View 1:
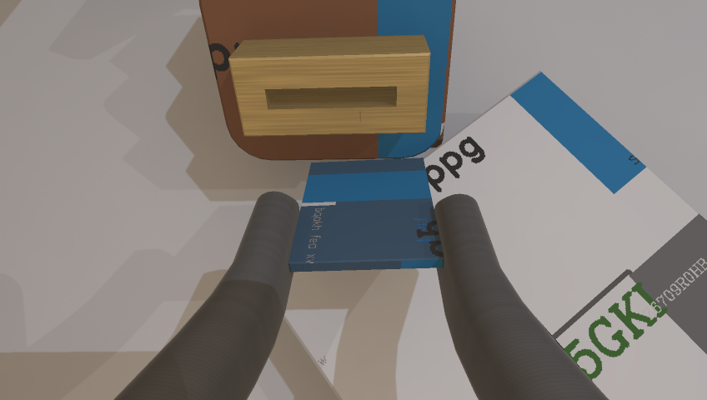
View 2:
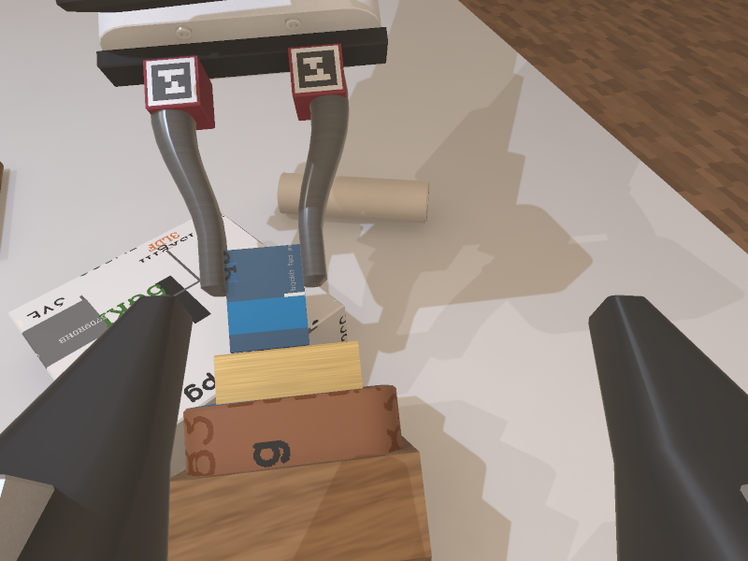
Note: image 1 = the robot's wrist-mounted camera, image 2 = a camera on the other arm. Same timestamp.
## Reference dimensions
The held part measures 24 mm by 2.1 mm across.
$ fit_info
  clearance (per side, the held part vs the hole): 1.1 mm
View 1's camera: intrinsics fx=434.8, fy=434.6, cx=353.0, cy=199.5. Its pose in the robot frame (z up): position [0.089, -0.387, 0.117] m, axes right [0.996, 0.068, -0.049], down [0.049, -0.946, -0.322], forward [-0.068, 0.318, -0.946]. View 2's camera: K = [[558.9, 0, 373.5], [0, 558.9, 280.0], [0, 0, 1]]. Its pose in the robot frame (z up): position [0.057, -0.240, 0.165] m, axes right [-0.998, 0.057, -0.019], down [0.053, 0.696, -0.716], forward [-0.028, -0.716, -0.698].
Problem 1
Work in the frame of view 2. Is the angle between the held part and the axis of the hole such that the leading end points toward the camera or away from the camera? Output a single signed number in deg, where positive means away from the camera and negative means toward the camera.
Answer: 1
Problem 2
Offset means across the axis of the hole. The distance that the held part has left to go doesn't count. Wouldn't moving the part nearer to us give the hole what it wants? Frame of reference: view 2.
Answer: Yes
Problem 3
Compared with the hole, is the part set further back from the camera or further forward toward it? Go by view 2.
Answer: Further back
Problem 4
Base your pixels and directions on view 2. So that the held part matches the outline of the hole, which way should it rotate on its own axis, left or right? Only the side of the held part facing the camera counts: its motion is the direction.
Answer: Left
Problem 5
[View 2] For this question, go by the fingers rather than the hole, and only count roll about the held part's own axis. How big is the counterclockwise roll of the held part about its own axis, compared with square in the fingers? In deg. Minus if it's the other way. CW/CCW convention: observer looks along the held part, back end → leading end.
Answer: 4
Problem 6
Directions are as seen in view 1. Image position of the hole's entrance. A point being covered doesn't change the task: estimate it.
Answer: (331, 98)
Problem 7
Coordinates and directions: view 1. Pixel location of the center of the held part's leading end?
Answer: (367, 163)
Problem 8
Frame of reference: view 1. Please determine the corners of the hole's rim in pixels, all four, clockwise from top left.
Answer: (264, 89), (396, 86), (396, 106), (267, 109)
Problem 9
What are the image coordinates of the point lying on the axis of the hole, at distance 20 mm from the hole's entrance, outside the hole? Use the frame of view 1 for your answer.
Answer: (321, 145)
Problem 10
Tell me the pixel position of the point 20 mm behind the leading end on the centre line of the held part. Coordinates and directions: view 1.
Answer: (366, 219)
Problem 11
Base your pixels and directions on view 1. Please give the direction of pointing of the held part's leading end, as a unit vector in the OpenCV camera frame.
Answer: [0.03, -0.56, 0.83]
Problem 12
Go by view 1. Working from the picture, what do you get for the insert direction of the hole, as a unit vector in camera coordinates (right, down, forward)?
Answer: [0.03, -0.58, 0.81]
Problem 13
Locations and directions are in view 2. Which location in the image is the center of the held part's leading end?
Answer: (270, 349)
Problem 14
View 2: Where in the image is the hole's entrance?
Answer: (289, 349)
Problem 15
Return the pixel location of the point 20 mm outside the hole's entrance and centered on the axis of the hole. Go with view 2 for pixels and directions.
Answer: (283, 280)
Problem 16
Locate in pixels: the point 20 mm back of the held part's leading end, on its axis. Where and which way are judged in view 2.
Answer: (265, 285)
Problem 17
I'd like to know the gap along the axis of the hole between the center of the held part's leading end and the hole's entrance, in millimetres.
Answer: 2
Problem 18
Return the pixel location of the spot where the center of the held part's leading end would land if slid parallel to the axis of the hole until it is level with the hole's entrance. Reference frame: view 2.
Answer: (270, 354)
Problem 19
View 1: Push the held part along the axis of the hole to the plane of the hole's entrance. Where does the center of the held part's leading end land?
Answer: (367, 160)
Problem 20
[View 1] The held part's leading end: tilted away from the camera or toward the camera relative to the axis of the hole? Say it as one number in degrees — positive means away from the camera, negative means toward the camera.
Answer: 1
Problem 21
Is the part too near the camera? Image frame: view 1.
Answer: No
